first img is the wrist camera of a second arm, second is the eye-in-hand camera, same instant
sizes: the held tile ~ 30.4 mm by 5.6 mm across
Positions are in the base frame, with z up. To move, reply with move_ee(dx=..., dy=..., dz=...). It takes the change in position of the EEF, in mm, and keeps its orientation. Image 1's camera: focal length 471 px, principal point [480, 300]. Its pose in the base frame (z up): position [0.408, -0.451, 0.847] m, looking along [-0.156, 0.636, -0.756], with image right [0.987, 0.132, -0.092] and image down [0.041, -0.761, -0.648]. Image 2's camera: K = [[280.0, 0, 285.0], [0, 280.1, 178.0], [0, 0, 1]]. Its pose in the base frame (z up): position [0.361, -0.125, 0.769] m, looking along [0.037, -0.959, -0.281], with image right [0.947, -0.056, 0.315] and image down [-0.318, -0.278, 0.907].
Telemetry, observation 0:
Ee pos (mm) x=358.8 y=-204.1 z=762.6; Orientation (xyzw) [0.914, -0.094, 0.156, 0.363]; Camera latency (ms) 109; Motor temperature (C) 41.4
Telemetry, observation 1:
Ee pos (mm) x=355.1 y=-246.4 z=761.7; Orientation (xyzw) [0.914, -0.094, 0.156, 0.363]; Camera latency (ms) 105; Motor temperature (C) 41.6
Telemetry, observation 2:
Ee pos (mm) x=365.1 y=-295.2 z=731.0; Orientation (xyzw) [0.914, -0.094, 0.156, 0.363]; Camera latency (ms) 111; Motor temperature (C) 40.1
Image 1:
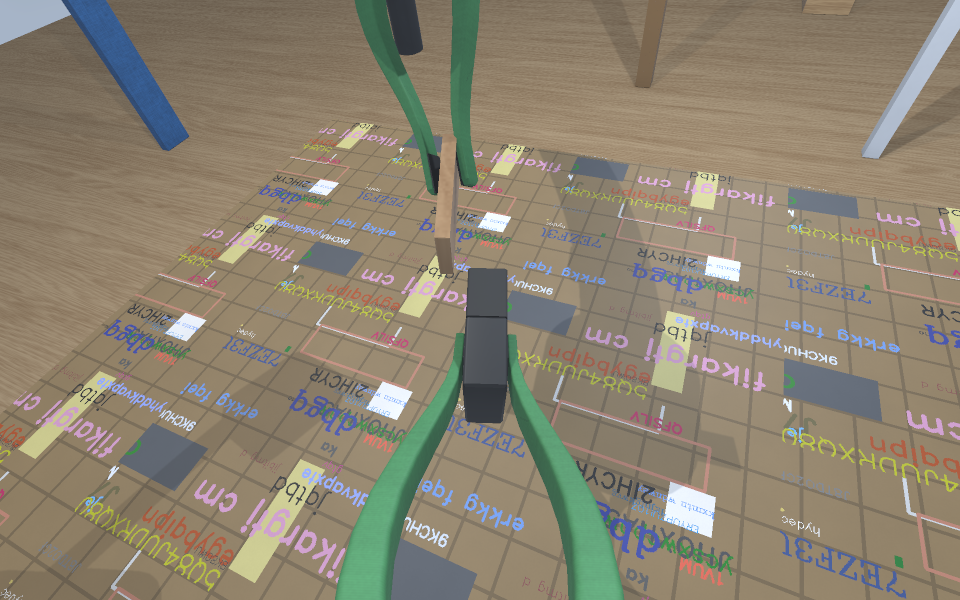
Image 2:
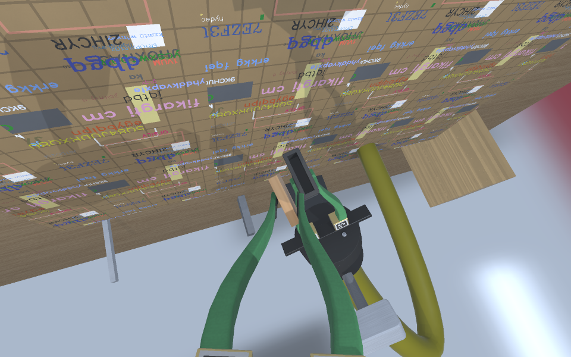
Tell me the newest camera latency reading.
111 ms

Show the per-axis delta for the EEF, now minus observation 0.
x=6.3 y=-91.1 z=-31.6

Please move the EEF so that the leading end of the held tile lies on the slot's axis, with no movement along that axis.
move_ee(dx=15.6, dy=3.2, dz=-11.3)
